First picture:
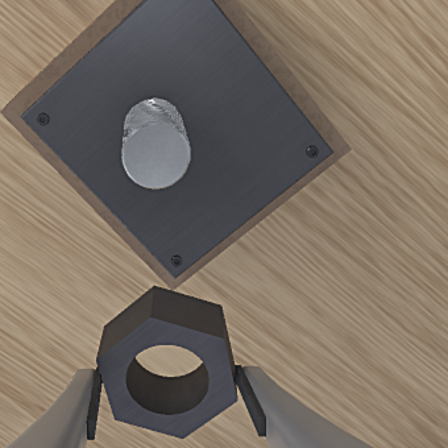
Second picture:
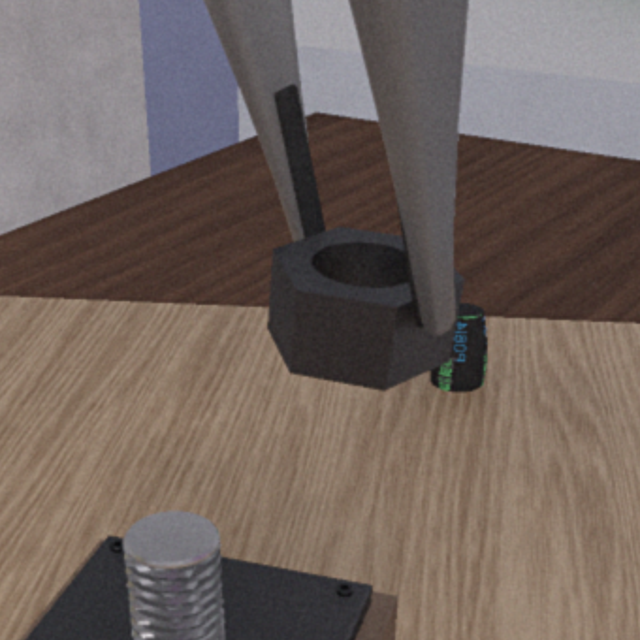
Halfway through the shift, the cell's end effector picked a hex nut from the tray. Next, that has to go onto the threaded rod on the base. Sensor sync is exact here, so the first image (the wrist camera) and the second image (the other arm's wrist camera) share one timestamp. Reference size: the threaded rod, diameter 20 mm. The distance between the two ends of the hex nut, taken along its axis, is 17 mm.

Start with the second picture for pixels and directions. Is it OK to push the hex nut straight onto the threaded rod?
No. Swing the hex nut's back end 4° left and 3° away from the camera, pivoting on its leading end. Shift the hex nut 37 mm left and 25 mm toward the camera. Then push it straight on.
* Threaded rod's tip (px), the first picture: (156, 156)
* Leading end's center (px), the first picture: (169, 344)
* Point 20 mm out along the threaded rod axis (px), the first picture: (157, 176)
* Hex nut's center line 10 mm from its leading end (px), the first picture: (168, 365)
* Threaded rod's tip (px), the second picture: (171, 535)
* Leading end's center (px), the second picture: (356, 346)
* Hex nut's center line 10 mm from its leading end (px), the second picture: (362, 298)
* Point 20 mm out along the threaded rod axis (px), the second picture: (165, 447)
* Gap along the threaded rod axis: 28 mm
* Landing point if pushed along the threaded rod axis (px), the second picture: (350, 468)
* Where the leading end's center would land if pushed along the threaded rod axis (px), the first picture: (166, 298)
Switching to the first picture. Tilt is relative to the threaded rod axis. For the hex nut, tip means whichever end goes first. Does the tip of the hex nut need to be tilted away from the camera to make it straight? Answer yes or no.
yes
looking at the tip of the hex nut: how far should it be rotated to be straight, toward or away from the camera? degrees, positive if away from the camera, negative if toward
+2°
